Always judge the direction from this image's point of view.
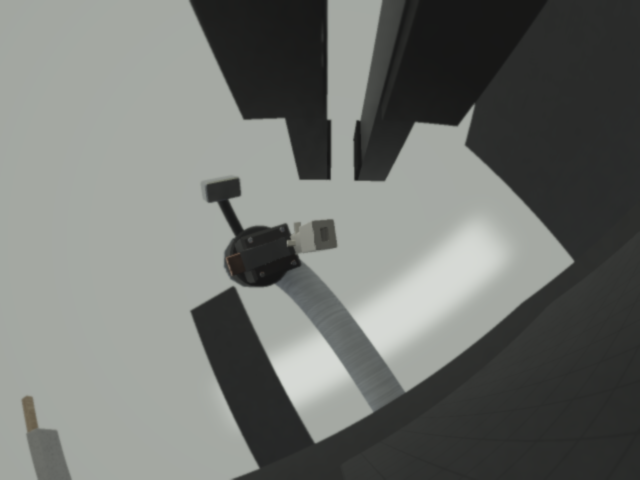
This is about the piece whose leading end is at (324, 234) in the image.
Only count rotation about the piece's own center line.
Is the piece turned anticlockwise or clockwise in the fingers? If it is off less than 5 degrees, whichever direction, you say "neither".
Clockwise
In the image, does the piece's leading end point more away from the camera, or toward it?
Toward
